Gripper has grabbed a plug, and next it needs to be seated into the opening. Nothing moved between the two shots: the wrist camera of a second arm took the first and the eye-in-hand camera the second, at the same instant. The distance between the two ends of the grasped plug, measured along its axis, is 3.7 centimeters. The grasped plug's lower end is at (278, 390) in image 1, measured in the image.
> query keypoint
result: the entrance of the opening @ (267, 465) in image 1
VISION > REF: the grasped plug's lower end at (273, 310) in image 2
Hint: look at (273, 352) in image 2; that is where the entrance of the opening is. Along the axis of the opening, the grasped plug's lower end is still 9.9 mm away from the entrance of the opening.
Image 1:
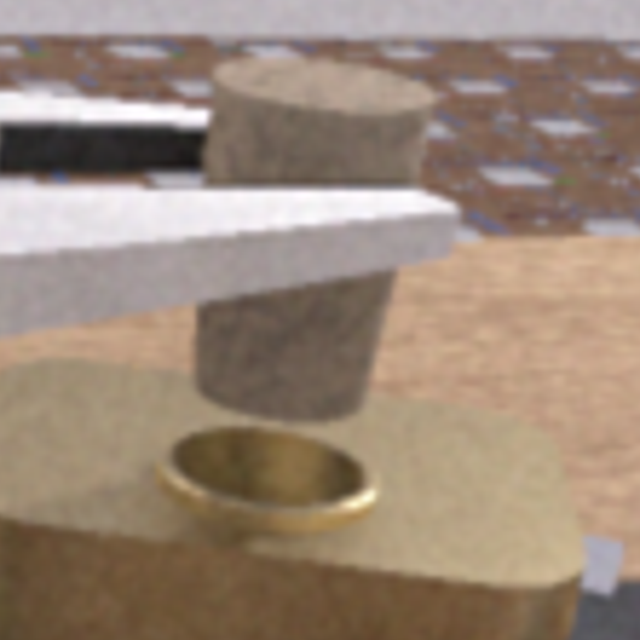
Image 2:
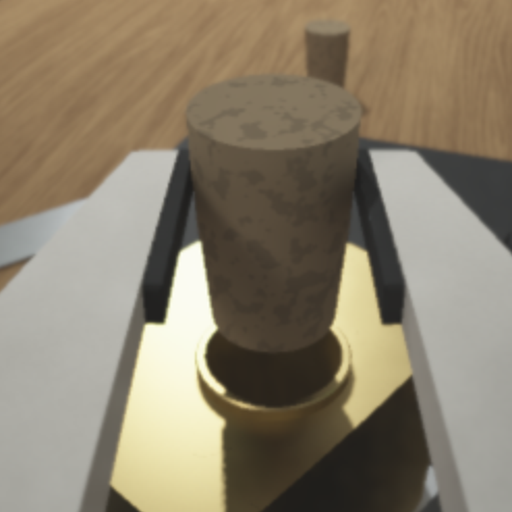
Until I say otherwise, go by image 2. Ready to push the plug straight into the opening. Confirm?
Yes. It's lined up and straight, so guide it straight in.
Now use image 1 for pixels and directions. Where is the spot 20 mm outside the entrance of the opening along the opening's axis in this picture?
(290, 310)
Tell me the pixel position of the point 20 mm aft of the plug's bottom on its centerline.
(302, 230)
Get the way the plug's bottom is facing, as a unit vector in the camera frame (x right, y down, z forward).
[-0.08, 0.90, 0.44]
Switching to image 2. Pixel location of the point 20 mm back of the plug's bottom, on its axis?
(273, 209)
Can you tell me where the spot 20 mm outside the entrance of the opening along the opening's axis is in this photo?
(273, 261)
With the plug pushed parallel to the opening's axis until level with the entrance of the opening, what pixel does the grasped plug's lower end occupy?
(273, 352)
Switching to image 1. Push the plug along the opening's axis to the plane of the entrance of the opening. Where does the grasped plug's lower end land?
(268, 465)
